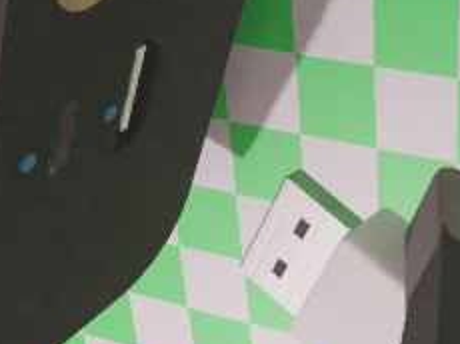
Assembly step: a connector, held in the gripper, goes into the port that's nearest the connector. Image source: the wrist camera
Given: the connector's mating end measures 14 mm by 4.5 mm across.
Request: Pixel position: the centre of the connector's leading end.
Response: x=272, y=215

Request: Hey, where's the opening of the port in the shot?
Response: x=138, y=93

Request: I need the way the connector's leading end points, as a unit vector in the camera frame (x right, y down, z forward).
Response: [-0.76, -0.64, 0.14]

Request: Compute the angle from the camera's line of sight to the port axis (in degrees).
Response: 67

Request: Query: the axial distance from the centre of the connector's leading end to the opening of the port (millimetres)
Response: 20

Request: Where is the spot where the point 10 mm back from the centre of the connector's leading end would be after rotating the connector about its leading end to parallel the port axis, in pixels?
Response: x=351, y=263

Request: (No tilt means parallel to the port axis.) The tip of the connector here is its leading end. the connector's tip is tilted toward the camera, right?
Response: no

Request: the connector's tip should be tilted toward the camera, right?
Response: yes

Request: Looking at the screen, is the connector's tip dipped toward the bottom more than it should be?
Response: No

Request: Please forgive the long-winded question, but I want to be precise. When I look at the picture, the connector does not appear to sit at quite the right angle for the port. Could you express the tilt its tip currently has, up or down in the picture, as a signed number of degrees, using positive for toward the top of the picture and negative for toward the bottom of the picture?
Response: +9°
